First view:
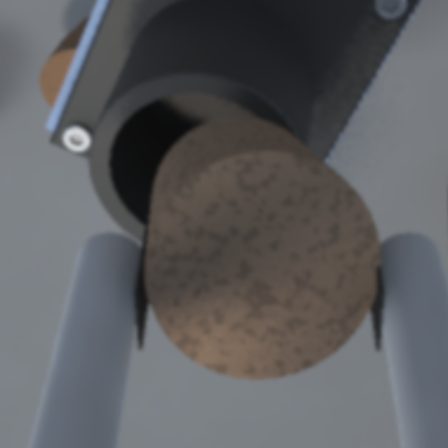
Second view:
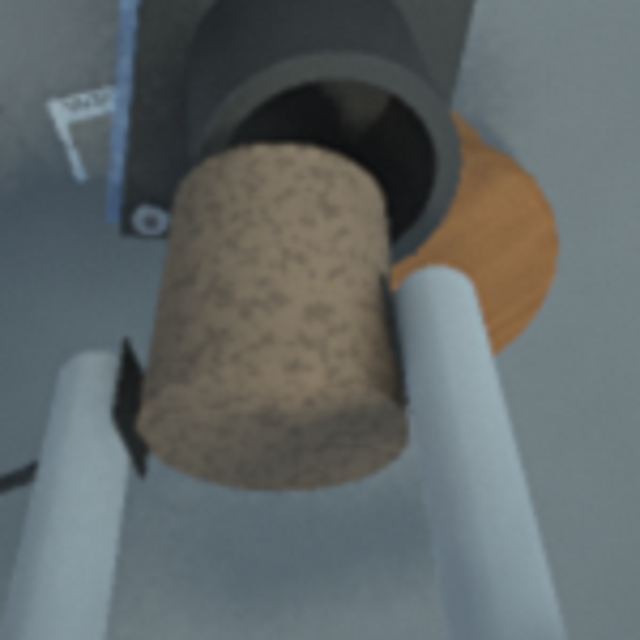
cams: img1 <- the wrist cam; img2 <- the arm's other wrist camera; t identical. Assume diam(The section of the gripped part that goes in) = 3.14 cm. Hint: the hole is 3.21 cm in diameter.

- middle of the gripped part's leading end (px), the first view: (237, 200)
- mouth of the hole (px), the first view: (197, 172)
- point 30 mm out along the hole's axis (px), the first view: (170, 277)
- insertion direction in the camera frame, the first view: [0.08, -0.46, 0.88]
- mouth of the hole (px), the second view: (328, 177)
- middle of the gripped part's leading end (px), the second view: (278, 211)
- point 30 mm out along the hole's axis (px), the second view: (360, 300)
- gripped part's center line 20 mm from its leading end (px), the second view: (275, 334)
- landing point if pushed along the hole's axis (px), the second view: (274, 187)
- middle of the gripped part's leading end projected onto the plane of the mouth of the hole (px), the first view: (241, 179)

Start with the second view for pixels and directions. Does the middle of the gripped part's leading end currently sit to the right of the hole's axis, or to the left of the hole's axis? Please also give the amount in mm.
8.0 mm left

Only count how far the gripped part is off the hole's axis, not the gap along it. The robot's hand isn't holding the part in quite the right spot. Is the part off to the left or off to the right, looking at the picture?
It's off to the left.

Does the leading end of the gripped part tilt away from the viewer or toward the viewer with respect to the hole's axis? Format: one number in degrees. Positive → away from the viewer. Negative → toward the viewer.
-19

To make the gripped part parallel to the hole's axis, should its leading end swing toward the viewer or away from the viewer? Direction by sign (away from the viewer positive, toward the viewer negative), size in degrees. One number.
19

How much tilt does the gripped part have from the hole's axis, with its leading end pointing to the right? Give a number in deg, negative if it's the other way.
10

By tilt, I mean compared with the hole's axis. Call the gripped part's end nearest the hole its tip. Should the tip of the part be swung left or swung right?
It should be swung left.

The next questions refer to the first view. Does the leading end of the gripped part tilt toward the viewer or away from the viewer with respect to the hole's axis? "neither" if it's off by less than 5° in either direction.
away

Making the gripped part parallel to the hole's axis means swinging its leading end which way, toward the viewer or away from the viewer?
toward
